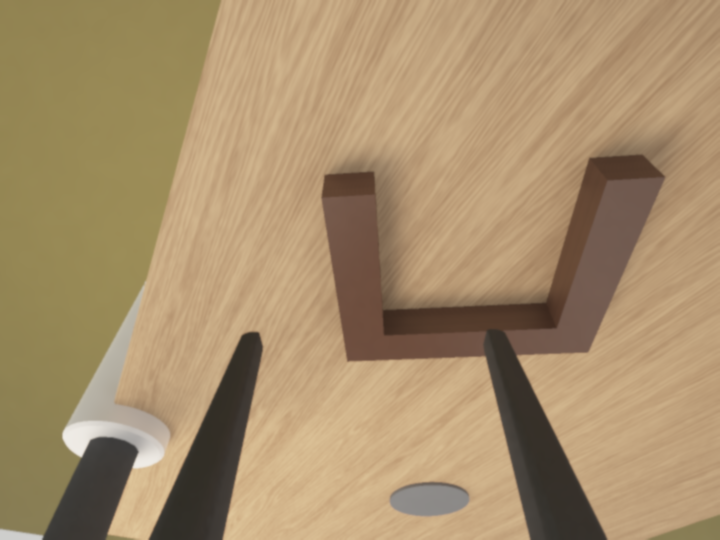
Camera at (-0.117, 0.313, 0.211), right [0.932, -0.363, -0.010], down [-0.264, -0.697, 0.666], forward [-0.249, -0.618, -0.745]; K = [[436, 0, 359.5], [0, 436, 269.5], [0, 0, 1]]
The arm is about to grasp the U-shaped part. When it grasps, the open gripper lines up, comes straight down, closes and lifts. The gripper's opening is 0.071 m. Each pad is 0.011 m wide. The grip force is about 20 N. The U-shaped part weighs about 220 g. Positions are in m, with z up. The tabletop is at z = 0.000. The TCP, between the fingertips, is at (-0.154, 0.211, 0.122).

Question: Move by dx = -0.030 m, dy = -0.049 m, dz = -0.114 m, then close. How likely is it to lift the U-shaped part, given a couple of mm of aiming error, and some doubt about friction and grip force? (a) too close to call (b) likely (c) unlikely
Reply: b

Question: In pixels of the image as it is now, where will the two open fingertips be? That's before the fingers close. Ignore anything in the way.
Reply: (292, 250) and (410, 248)
